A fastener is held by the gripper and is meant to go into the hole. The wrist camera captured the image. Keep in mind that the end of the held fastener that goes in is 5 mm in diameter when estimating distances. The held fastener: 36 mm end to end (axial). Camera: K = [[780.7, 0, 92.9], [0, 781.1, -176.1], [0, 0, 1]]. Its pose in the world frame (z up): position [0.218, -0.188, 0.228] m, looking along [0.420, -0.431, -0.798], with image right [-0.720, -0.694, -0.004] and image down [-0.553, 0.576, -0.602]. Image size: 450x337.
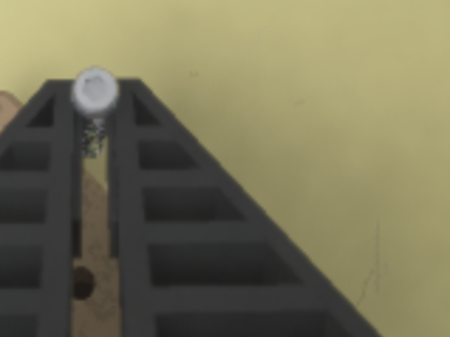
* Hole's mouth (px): (80, 283)
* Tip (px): (90, 146)
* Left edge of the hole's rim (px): (65, 283)
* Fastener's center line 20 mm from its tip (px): (93, 117)
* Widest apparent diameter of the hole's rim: 34 px
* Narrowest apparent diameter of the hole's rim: 30 px
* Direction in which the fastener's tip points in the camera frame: [-0.03, 0.60, 0.80]
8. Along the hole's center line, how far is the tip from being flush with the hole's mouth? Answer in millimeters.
Can't tell exactly from nearly end-on: probably 0 to 13 mm. A side view would settle it.
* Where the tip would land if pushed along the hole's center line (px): (90, 157)
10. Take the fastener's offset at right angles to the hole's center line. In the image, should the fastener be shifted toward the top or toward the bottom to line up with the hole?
Toward the bottom
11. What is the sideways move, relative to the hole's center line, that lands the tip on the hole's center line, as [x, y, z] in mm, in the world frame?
[-14.5, 17.8, 0.0]
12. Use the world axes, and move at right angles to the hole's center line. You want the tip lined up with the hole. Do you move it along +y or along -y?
+y
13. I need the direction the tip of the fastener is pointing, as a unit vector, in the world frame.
[0.02, 0.02, -1.00]
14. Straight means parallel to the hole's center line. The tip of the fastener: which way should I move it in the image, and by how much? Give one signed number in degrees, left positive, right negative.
-2°
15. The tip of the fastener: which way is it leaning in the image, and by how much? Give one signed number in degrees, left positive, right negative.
2°
